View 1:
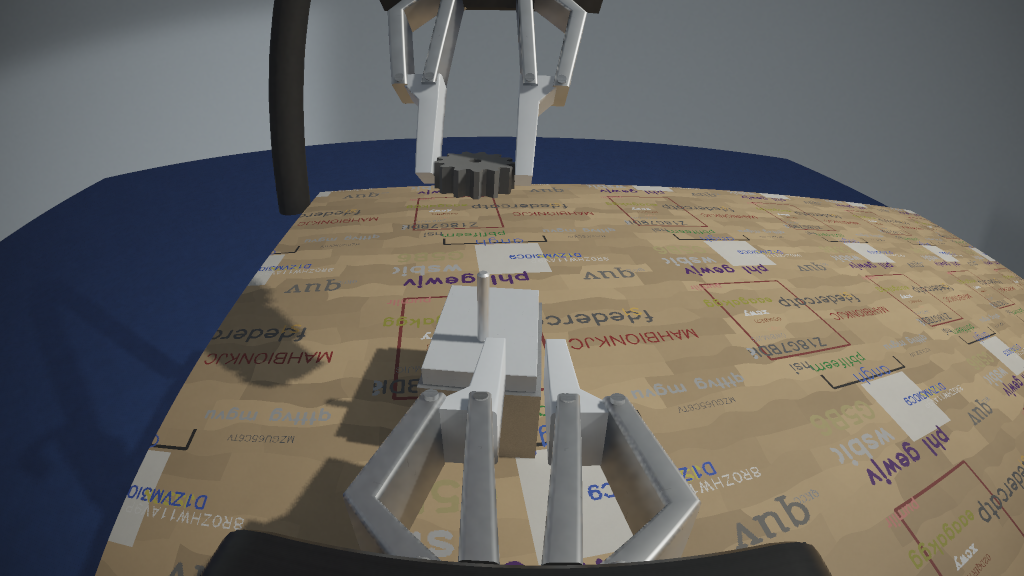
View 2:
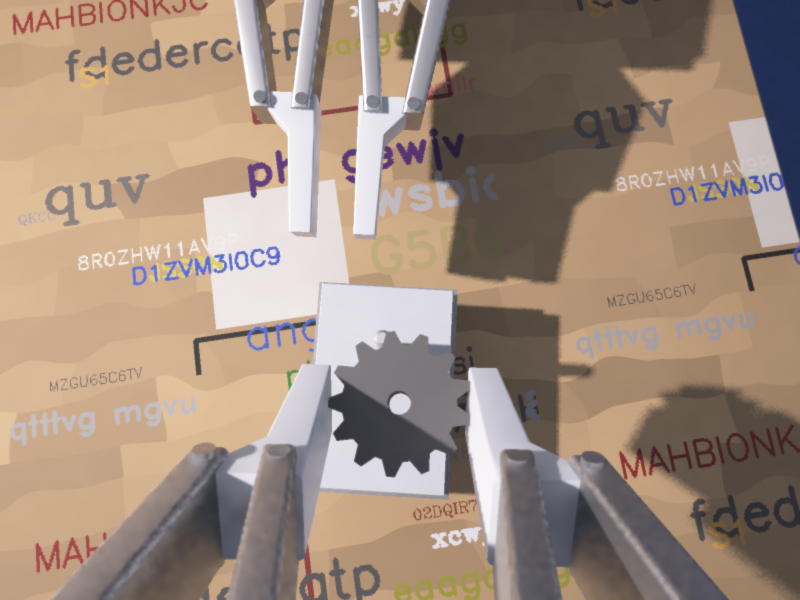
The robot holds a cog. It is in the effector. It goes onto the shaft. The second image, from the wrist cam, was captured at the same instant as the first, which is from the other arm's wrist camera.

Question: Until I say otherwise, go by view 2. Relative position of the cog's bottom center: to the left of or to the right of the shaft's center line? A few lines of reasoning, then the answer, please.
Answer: Bottom at (400, 404), shaft at (382, 337)
Gap along the axis ≈ 34.4 mm
Pushed straight on, it lands at (400, 406)
Its miss has a component of 17.7 px right
Scale that way ≈ 2.94 px/mm
Offset = 17.7 / 2.94 = 6.0 mm
Answer: right
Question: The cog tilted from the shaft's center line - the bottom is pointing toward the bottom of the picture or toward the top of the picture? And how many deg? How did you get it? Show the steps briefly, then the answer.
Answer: Bottom at (400, 404)
10 mm back along its center line: (399, 402)
If it were straight, that would be at (400, 403)
The difference has a component of 1.0 px toward the top of the picture
At about 3.78 px/mm, that's 1.0 / 3.78 = 0.3 mm
Its tail end leans asin(0.3 / 10) = 2° that way, so its bottom points toward the bottom of the picture
Answer: down, 2°
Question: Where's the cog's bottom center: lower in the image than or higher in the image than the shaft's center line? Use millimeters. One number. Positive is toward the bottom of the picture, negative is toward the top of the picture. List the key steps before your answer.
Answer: Bottom at (400, 404), shaft at (382, 337)
Gap along the axis ≈ 34.4 mm
Pushed straight on, it lands at (400, 406)
Its miss has a component of 68.4 px toward the bottom of the picture
Scale that way ≈ 2.96 px/mm
Offset = 68.4 / 2.96 = 23.1 mm
Answer: 23.1
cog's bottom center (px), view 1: (474, 186)
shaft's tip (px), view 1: (483, 272)
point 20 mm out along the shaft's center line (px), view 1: (483, 232)
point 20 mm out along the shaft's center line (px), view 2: (380, 330)
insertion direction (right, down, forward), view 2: [0.00, 0.19, 0.98]
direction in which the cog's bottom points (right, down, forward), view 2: [0.03, 0.21, 0.98]
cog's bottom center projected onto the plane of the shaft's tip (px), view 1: (474, 251)
